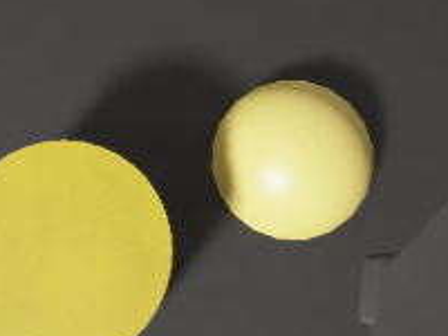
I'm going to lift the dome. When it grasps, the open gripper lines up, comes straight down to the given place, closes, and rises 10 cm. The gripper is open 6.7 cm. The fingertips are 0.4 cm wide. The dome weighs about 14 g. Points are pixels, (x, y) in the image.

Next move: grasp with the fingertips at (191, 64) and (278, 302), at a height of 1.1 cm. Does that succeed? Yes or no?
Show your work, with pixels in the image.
Way in: clear.
The fingers overlap it by 0.4 cm from their tips.
They meet a corner or a slope.
That's too steep for friction to hold.
Answer: No
